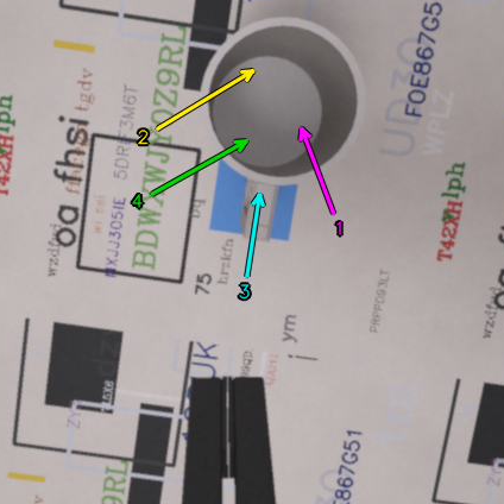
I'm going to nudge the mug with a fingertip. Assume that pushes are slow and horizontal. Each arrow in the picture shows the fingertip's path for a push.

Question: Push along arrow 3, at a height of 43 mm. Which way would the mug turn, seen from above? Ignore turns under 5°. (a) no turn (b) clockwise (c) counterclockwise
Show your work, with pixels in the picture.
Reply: The push goes from (247, 275) to (259, 194).
In the picture, it goes mostly up.
The center of mass is at (270, 121).
The push's line passes through the center of mass.
Pushing up, through the center of mass, slides it with almost no turn.
Answer: a
